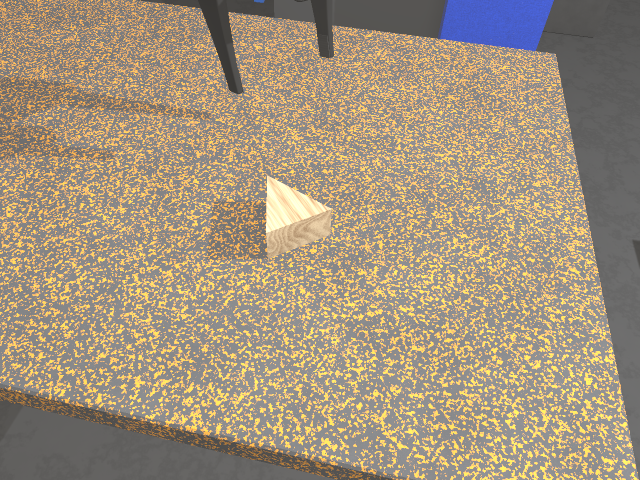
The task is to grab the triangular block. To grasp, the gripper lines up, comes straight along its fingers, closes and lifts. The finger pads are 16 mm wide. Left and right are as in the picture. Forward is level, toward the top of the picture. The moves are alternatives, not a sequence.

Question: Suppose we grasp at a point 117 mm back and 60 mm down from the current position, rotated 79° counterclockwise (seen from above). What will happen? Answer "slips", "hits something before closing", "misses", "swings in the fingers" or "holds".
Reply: holds

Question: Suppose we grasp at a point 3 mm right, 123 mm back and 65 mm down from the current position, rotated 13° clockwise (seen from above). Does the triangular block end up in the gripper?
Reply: Yes

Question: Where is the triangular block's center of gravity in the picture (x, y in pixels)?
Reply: (288, 218)

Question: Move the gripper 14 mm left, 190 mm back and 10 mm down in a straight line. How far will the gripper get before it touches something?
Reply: All the way

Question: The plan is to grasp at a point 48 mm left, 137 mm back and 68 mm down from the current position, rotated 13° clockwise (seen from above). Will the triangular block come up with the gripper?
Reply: No.

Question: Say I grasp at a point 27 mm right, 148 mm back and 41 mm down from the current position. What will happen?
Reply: The fingers miss it, and close on air.

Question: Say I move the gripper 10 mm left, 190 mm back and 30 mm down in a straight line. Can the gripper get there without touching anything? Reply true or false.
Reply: true

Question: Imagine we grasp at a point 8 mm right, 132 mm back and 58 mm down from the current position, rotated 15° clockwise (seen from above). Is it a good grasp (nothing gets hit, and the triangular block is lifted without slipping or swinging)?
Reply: Yes.

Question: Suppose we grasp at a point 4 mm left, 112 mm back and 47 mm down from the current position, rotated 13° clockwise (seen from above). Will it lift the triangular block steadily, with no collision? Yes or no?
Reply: No

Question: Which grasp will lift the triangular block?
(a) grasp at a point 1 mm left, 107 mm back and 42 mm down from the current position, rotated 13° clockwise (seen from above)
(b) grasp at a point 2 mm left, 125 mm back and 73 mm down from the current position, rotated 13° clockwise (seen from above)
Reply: (b)

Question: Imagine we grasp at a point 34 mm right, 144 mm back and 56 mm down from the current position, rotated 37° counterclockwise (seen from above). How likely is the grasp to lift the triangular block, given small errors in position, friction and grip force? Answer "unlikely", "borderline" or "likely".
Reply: borderline

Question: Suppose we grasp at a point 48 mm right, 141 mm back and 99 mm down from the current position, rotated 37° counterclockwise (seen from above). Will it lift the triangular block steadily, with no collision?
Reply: No
